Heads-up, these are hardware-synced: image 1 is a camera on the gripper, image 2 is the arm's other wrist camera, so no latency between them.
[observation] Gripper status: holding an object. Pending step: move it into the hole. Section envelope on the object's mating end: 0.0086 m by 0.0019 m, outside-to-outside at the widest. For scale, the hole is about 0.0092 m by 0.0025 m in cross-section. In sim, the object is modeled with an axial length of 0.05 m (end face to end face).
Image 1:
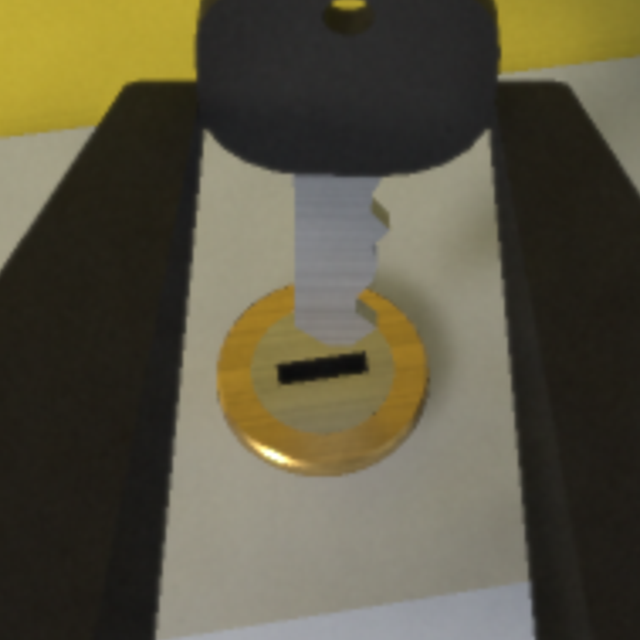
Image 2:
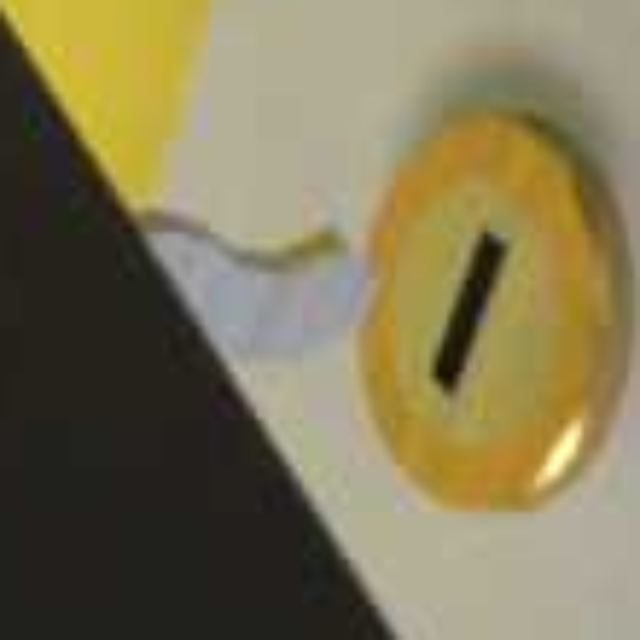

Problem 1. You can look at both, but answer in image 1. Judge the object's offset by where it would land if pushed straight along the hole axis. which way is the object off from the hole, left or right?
right
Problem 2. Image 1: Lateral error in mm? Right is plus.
2 mm
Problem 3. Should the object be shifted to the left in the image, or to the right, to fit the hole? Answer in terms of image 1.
It should be shifted to the left.
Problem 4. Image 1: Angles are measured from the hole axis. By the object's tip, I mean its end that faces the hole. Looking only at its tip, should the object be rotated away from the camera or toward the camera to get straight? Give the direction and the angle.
Away from the camera, 2.8°
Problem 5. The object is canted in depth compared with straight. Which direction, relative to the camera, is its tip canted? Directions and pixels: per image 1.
Toward the camera
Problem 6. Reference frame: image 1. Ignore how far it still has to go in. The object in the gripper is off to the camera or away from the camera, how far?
To the camera, 1 mm.
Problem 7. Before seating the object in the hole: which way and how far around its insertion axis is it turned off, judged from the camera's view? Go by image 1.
clockwise 9.3°
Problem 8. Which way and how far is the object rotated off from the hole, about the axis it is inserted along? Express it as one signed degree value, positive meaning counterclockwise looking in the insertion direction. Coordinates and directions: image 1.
-9.3°
